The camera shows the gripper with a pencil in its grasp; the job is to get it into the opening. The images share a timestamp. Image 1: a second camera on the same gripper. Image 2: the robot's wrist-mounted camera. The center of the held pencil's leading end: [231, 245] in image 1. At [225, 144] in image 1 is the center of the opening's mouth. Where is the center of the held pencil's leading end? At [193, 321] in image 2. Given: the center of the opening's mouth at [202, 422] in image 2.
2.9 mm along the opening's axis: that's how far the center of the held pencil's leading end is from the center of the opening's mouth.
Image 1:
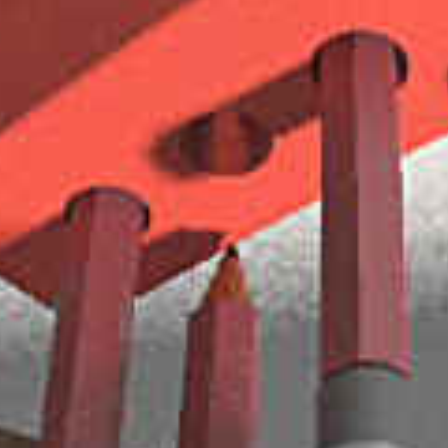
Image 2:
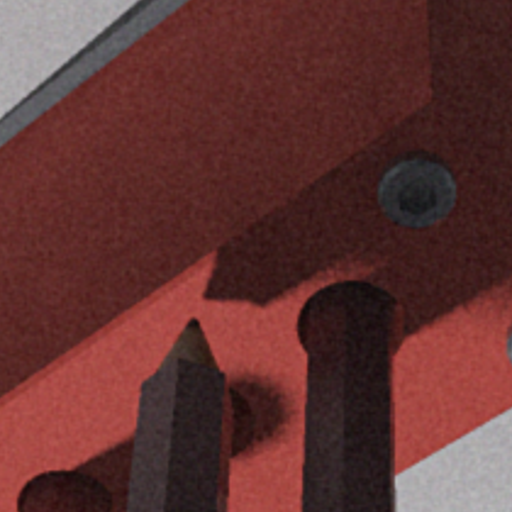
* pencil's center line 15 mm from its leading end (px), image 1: [224, 346]
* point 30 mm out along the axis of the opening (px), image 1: [211, 359]
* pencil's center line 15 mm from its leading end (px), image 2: [185, 421]
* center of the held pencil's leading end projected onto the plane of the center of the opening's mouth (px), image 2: [196, 303]
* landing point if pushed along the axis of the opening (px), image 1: [232, 227]
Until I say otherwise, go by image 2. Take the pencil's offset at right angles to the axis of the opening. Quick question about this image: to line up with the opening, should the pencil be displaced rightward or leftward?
It should be displaced rightward.
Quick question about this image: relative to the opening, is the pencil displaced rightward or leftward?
It's displaced leftward.
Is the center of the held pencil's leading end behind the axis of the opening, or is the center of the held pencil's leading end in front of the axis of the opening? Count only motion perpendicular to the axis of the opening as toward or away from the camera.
in front
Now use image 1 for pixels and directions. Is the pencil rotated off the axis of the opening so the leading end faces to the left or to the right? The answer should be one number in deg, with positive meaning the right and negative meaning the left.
1
